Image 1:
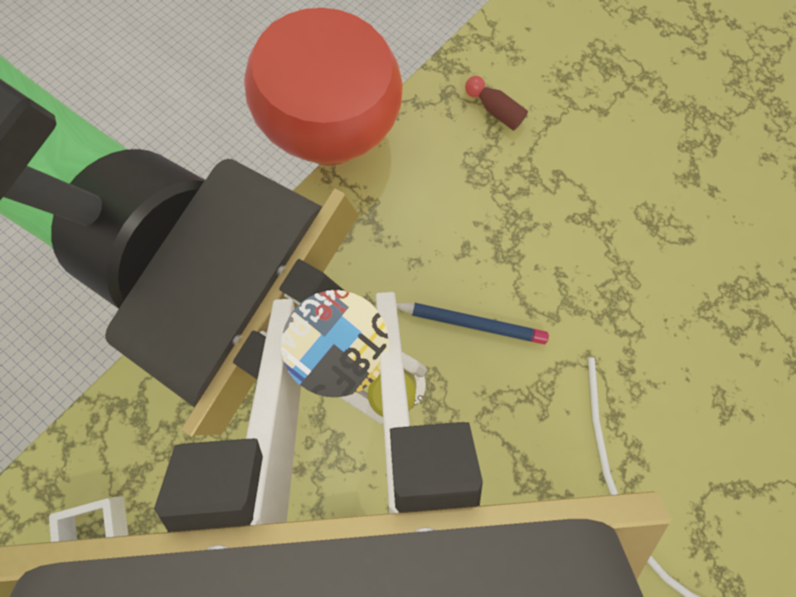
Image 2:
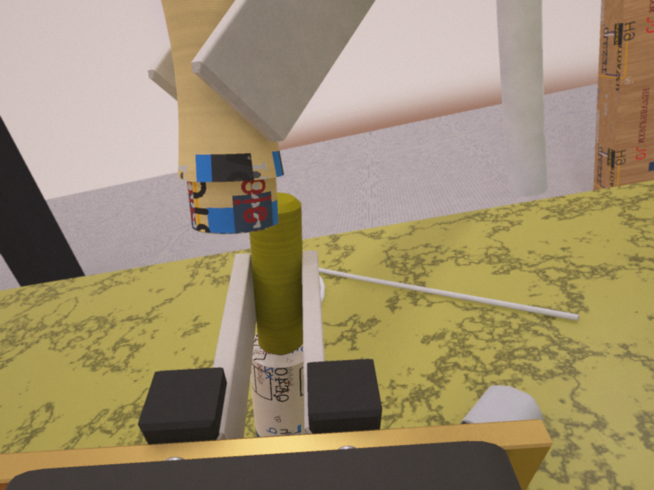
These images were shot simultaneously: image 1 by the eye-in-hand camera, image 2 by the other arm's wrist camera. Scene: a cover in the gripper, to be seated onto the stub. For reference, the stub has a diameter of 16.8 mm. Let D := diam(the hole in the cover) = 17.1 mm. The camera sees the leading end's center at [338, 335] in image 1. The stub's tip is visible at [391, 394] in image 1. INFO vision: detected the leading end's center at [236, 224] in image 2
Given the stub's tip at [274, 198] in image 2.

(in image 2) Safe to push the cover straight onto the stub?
No. Tilt the cover's back end 9.4° closer to the camera, pivoting on its leading end. Move the cover 10.9 mm right and 24.7 mm farther from the camera. Then push it straight on.
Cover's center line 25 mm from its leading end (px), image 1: [337, 338]
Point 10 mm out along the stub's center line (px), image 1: [389, 397]
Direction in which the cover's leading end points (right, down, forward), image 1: [-0.11, 0.04, 0.99]
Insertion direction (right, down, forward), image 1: [0.04, 0.11, 0.99]
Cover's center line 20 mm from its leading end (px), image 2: [229, 142]
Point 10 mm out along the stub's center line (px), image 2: [272, 166]
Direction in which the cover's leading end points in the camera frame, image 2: [0.02, 0.96, 0.26]
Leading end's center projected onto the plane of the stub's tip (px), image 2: [236, 230]
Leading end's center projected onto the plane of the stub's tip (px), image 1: [339, 335]
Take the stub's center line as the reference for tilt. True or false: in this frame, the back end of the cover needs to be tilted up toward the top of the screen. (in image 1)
True
